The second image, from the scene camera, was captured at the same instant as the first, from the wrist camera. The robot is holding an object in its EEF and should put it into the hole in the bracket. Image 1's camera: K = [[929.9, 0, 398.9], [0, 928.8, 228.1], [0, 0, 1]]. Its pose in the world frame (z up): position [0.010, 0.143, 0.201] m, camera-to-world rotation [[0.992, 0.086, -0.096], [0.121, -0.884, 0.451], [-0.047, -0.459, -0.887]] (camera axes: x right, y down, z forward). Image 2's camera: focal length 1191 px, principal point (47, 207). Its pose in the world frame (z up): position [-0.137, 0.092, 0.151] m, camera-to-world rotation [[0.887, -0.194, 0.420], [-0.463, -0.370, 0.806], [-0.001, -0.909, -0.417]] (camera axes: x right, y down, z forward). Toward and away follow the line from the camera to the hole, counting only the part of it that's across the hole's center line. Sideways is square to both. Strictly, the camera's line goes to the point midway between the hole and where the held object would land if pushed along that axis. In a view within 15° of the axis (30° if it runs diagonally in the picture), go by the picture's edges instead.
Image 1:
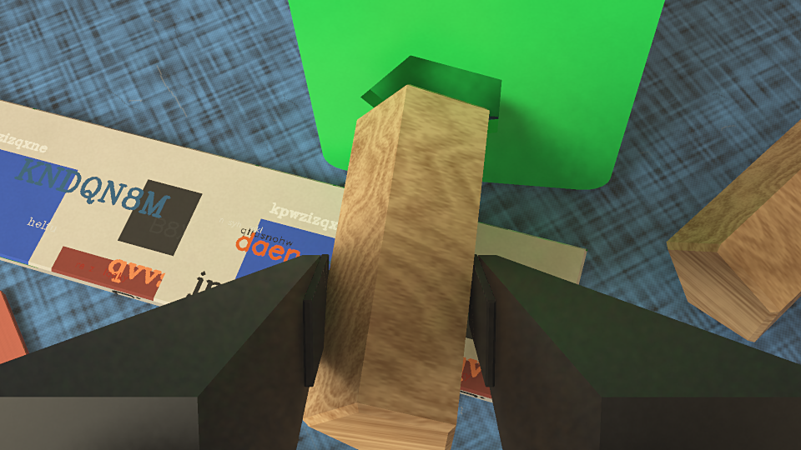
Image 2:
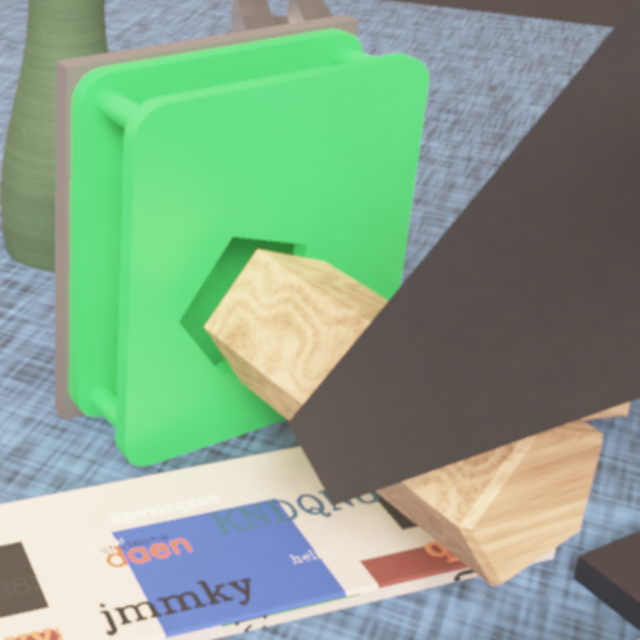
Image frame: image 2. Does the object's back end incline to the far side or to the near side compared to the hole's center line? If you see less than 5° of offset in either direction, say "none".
none
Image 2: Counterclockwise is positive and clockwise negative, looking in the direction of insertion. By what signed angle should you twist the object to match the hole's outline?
+3°
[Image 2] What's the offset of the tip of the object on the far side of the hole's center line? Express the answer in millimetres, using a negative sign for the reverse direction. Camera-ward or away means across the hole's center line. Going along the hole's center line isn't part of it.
-2.0
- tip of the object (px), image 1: (428, 123)
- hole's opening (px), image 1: (436, 102)
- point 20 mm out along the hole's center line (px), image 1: (426, 182)
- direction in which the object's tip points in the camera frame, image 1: [0.13, -0.88, 0.46]
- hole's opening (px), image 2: (248, 302)
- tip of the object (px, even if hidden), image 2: (265, 310)
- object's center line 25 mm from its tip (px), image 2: (349, 370)
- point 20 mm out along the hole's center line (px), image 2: (312, 348)
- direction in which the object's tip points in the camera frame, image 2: [-0.45, -0.36, 0.82]
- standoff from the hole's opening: 6.7 mm
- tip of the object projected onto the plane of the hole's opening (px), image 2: (245, 295)
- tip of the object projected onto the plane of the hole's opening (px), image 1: (431, 97)
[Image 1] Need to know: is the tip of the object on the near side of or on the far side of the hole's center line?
near side
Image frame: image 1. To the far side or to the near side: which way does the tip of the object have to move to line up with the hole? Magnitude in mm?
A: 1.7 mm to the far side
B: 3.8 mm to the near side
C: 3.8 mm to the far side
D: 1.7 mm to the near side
A
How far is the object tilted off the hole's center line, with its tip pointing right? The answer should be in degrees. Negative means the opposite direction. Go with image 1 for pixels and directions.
1
